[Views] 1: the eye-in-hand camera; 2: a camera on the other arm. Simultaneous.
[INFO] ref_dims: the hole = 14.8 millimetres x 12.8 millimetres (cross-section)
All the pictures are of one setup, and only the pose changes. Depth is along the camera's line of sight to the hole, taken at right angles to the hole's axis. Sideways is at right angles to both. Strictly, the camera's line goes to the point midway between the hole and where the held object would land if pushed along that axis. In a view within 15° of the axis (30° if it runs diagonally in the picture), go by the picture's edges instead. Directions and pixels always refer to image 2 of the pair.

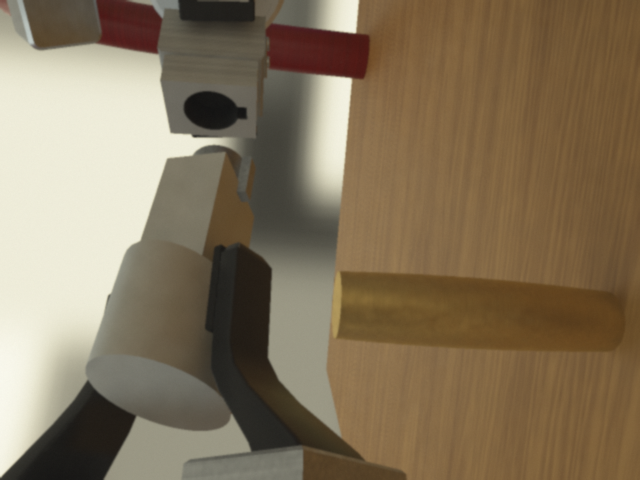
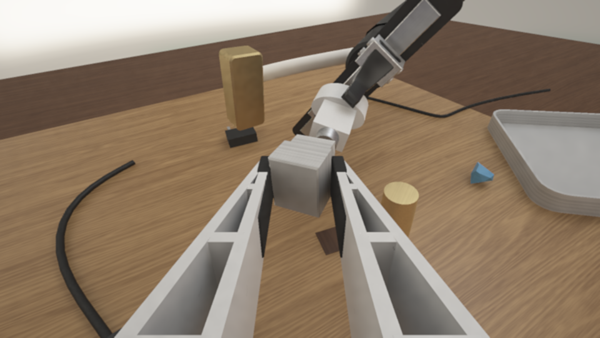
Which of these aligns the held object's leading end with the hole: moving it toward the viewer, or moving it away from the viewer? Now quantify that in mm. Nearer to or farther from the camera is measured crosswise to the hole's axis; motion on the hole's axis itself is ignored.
toward, 3.9 mm
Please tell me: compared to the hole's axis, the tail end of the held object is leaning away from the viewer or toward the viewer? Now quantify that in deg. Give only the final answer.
toward, 1°
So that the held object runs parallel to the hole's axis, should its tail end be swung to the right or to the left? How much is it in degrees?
right, 8°
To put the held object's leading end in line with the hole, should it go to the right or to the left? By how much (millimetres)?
right, 0.4 mm
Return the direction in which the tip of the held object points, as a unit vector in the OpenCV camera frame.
[-0.29, 0.63, -0.72]

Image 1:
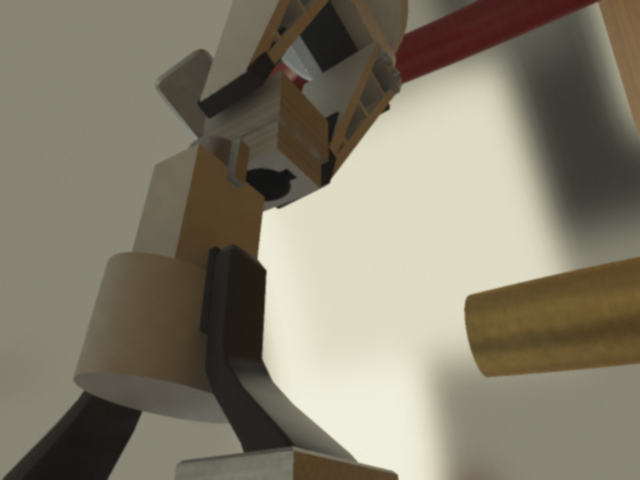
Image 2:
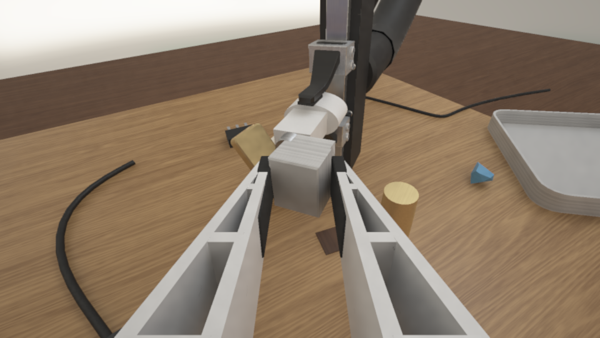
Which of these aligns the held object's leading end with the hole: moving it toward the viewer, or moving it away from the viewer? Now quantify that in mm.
toward, 10.0 mm
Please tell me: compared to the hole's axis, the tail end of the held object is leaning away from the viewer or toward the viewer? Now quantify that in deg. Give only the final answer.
0°
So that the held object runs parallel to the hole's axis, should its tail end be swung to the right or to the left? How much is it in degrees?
right, 2°
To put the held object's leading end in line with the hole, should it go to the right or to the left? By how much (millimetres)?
right, 13.5 mm
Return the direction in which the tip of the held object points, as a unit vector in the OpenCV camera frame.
[-0.38, 0.57, -0.73]

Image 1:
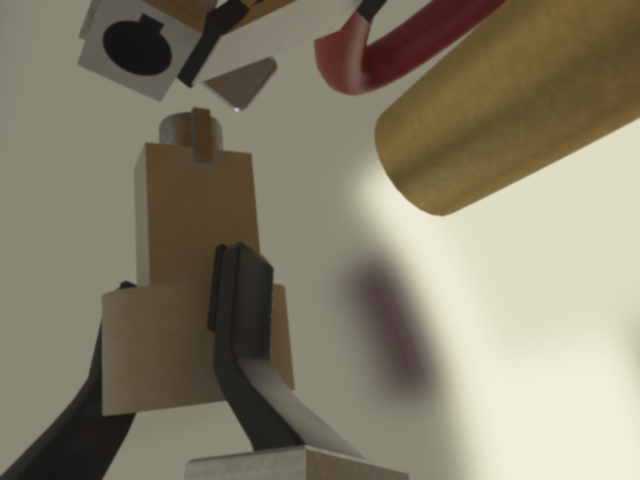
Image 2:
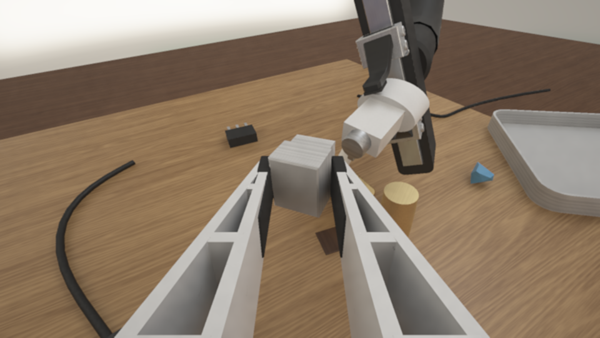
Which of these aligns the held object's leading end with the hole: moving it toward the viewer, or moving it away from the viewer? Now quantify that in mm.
away, 6.6 mm
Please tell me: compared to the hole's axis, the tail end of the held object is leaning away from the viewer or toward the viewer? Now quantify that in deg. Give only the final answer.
toward, 16°
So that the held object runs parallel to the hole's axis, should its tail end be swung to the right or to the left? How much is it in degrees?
left, 9°
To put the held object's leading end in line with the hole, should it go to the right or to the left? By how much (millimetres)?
left, 11.7 mm
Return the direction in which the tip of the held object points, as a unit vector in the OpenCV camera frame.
[-0.61, 0.60, -0.51]

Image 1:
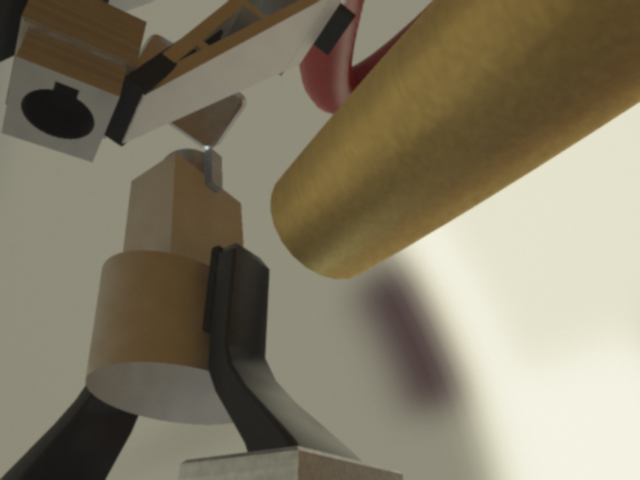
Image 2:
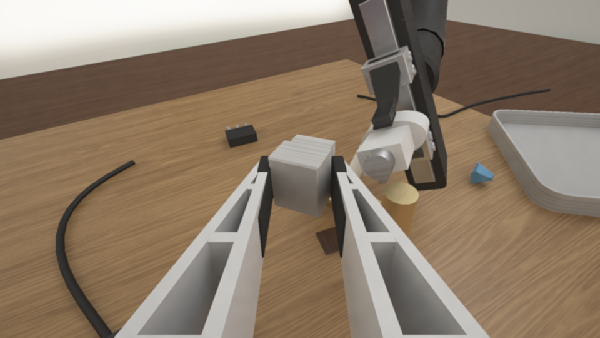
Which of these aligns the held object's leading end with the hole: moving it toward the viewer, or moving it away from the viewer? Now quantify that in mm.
away, 10.6 mm
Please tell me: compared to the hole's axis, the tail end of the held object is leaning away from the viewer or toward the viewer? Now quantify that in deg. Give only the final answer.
away, 6°
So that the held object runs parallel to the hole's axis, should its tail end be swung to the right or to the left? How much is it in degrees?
left, 4°
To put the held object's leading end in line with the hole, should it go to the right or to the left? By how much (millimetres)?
left, 25.7 mm
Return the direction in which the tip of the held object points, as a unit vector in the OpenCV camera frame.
[-0.44, 0.43, -0.79]

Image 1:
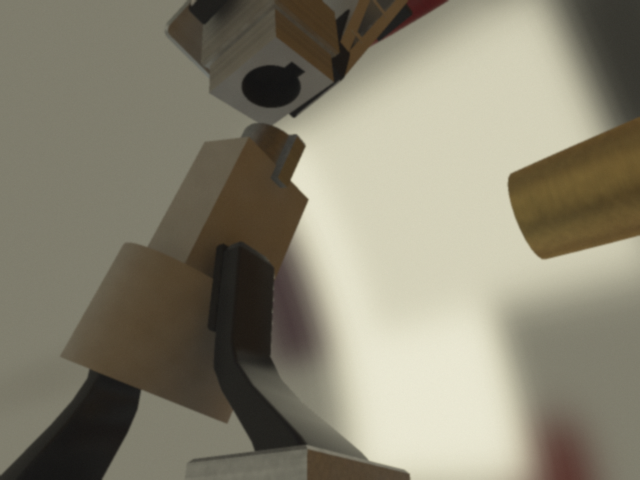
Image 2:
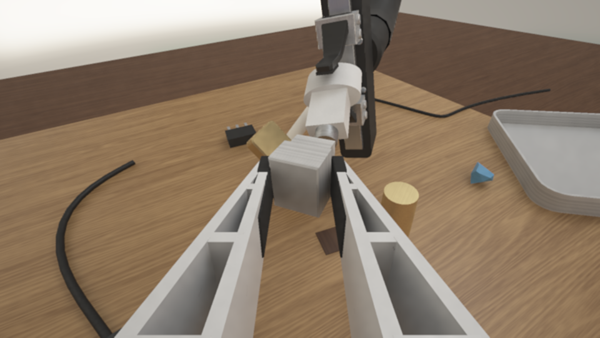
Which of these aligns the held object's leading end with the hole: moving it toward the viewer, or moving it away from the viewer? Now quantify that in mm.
toward, 2.2 mm
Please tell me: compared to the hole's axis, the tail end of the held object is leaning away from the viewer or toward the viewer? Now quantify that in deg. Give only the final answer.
toward, 12°
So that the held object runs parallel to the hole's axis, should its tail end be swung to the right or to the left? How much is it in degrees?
right, 22°
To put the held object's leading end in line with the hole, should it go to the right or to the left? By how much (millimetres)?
right, 0.6 mm
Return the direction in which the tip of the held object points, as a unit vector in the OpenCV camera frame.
[-0.15, 0.82, -0.55]
